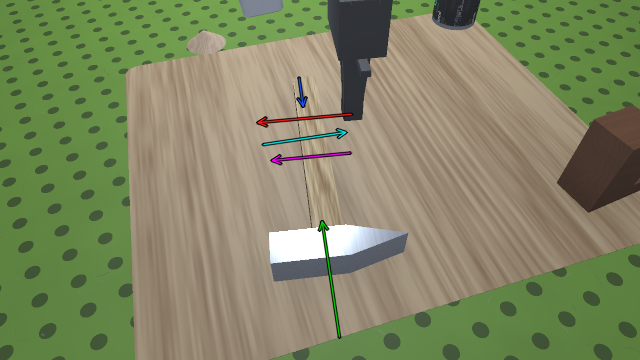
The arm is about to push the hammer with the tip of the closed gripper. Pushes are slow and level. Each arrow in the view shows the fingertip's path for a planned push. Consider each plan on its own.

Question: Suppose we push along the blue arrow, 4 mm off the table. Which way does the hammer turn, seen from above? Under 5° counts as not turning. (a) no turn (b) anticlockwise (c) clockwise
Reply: a

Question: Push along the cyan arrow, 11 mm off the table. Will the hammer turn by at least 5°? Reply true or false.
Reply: true
